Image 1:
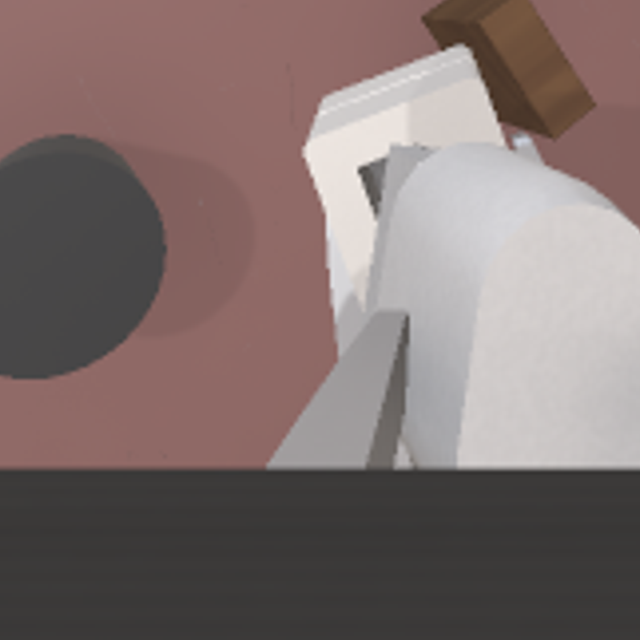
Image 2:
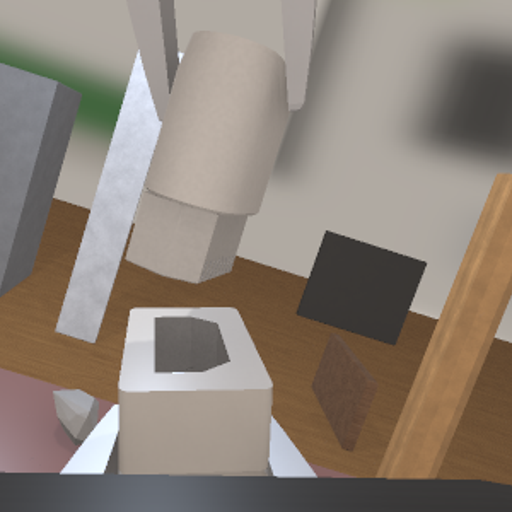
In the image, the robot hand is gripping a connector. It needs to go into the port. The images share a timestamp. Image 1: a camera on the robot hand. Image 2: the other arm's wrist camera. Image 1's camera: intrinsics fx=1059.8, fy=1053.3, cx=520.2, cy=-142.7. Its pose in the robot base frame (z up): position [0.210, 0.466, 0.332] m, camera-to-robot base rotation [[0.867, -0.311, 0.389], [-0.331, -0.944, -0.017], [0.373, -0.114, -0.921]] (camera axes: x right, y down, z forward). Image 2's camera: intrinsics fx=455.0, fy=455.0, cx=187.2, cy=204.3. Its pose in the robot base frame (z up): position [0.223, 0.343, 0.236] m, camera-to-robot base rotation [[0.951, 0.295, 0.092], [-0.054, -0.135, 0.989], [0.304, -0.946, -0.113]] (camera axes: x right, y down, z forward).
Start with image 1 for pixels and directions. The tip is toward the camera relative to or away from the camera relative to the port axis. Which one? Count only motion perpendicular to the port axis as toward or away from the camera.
toward
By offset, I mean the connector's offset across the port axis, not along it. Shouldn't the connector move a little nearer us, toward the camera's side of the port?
No
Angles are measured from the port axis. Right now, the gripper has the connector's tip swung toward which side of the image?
Left
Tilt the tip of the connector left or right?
Right
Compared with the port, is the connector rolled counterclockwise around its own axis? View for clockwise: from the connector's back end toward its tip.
no
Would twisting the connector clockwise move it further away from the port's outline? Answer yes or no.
Yes
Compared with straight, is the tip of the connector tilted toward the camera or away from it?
The tip is tilted 3.8° away from the camera.
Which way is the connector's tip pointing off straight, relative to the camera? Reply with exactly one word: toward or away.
away
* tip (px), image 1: (427, 254)
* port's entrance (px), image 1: (438, 236)
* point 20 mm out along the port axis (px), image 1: (444, 300)
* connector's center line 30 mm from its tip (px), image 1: (522, 343)
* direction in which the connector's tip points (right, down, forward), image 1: [-0.35, 0.10, 0.93]
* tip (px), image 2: (185, 265)
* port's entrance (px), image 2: (189, 340)
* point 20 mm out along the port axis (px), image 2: (191, 234)
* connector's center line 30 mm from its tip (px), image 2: (232, 108)
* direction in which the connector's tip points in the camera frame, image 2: [-0.28, 0.95, 0.12]
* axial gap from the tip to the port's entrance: 13 mm
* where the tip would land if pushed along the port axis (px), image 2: (184, 334)
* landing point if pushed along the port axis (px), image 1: (424, 216)
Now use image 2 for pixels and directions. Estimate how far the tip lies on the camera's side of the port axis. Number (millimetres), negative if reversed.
-3
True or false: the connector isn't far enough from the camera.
False
